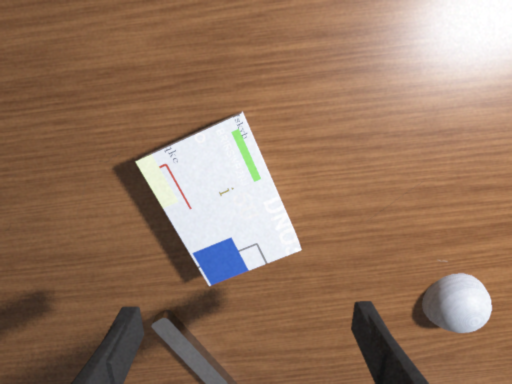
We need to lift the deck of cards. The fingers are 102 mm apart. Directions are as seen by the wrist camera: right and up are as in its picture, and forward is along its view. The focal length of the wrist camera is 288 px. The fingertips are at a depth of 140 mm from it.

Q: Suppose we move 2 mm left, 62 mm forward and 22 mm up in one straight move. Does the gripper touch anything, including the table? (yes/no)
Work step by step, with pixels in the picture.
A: Path of the gripper's tip: (248, 318) to (247, 248)
Height above the table: 71 mm to 5 mm
Nothing is in the way.
Answer: no

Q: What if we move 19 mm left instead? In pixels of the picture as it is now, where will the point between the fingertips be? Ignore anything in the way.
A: (210, 318)

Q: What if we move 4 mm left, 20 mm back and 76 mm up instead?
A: (237, 155)

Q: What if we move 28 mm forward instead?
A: (249, 297)

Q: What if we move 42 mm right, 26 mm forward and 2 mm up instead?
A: (322, 294)

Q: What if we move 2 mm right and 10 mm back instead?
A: (252, 327)

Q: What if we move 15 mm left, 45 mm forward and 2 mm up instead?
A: (227, 284)

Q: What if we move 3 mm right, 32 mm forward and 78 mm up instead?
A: (255, 163)
